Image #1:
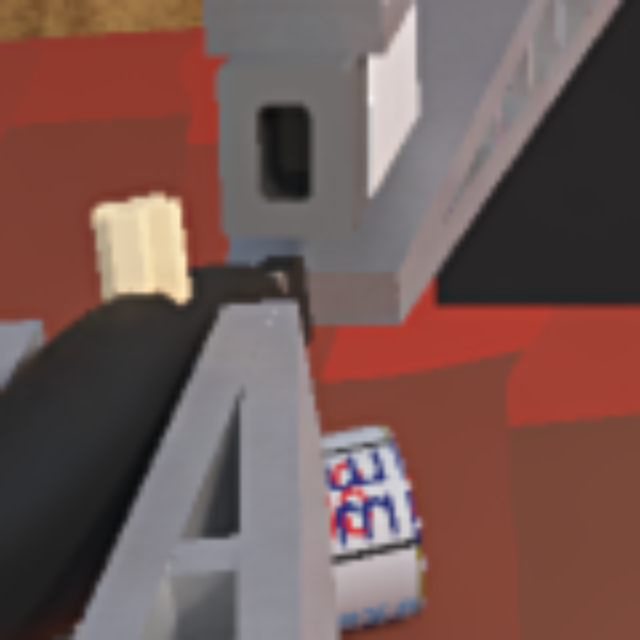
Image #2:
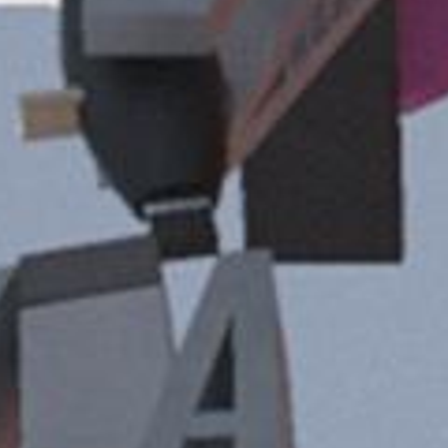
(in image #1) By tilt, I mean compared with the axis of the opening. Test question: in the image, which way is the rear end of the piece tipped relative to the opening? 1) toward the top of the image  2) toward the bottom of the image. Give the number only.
1

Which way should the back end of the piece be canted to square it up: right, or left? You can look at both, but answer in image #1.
It should be canted right.

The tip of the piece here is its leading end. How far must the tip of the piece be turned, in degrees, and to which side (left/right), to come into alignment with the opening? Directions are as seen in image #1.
7 degrees, left

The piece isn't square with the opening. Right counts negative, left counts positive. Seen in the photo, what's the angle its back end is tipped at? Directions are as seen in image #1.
7°

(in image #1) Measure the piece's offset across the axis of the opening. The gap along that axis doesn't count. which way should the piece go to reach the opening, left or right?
left

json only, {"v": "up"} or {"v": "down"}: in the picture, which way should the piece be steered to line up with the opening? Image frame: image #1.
{"v": "up"}

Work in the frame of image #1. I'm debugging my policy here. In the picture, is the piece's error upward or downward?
Downward
